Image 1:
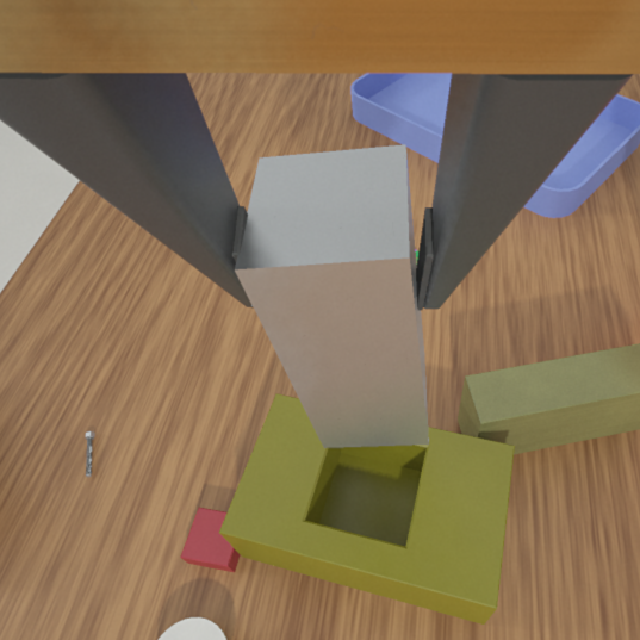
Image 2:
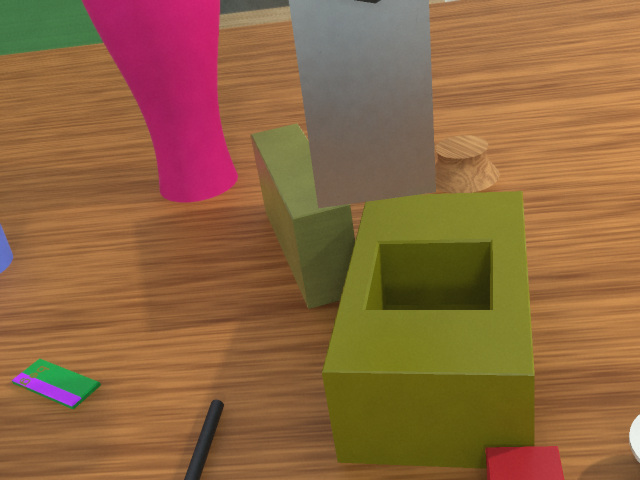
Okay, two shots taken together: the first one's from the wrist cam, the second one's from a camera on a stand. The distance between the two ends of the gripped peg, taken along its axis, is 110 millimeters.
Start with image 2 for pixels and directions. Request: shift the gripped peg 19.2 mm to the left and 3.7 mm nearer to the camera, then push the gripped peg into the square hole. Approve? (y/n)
No. That move goes the wrong way. Swing the gripped peg's tail end 4° further from the camera, pivoting on its tip. Turn it 14° clockwise, as seen from its tail end. Shift the gripped peg 19.2 mm to the right and 3.7 mm nearer to the camera. Then slide it straight in.

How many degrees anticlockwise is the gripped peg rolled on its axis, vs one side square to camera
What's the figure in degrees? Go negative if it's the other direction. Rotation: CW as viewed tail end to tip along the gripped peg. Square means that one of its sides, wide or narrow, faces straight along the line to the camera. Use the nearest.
4
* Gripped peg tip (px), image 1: (376,398)
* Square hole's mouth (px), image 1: (367,481)
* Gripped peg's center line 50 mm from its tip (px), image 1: (359,331)
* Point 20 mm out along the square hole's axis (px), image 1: (365,465)
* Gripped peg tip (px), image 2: (369,169)
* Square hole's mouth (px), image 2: (430,272)
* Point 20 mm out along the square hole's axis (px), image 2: (427,229)
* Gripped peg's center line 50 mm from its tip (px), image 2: (358,43)
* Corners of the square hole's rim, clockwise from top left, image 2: (379,242), (490,240), (490,308), (365,308)
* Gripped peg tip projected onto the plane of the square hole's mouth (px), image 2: (381,271)
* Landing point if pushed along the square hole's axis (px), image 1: (380,443)

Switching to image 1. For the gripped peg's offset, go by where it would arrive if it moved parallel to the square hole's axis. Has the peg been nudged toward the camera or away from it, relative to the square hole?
Away from it

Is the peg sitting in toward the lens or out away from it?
out
